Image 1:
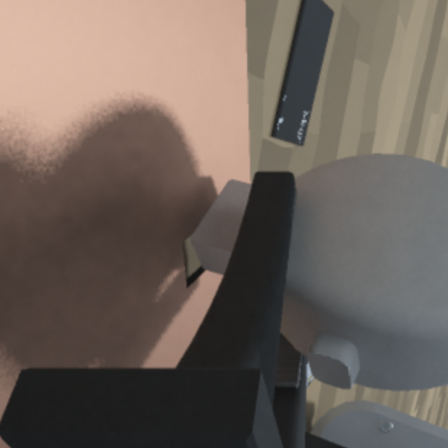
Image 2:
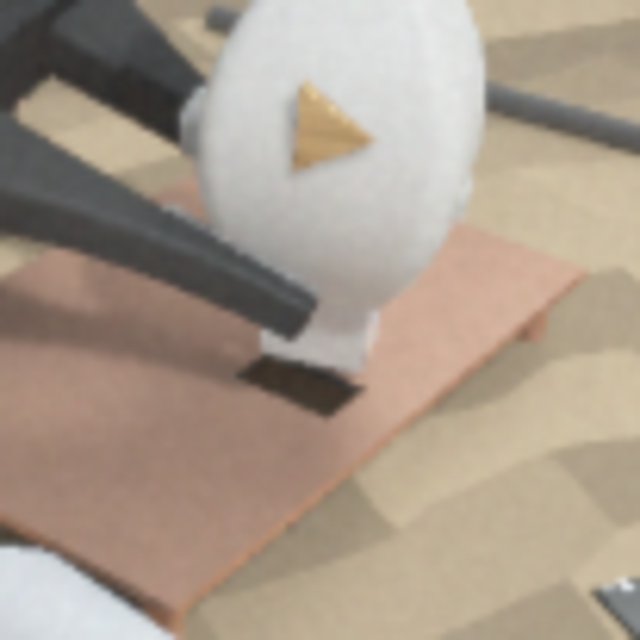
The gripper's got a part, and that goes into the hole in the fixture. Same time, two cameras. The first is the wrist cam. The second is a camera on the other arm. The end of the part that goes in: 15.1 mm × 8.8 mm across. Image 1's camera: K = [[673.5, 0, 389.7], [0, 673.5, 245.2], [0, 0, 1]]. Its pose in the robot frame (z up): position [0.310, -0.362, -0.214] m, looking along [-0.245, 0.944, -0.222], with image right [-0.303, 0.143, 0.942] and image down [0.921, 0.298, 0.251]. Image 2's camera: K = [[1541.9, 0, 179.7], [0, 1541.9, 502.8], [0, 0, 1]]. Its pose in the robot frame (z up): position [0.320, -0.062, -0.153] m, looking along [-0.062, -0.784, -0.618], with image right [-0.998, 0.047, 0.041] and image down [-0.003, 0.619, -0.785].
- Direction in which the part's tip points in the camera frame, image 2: [-0.04, 0.79, 0.62]
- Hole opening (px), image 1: (209, 243)
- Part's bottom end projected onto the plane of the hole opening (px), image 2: (316, 362)
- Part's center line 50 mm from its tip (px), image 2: (355, 11)
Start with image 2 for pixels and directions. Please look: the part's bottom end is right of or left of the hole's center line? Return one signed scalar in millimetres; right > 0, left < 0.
2.0
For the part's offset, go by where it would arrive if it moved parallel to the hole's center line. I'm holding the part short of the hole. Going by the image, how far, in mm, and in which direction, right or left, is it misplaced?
2.0 mm, right
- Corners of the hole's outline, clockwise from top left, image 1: (182, 243), (230, 201), (232, 244), (186, 289)
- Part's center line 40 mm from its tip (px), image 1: (422, 280)
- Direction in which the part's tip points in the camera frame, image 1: [-0.94, -0.25, 0.22]
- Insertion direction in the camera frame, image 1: [-0.94, -0.25, 0.22]
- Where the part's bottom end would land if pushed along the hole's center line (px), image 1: (203, 220)
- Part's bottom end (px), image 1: (215, 223)
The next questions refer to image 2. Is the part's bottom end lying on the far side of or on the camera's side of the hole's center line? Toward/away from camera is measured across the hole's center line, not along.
Far side
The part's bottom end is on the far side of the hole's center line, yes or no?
Yes
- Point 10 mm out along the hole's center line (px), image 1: (256, 257)
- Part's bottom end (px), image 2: (317, 348)
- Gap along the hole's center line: 2.4 mm
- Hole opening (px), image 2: (299, 382)
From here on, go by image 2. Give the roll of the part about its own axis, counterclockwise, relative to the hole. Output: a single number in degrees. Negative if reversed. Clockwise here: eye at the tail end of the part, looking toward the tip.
21
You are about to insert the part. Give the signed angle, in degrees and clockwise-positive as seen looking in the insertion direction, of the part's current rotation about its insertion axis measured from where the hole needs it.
-21°
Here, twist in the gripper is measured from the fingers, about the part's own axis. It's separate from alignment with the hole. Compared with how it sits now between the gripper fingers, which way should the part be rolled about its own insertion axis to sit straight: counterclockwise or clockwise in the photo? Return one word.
clockwise
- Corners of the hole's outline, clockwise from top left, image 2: (232, 376), (273, 347), (367, 389), (327, 420)
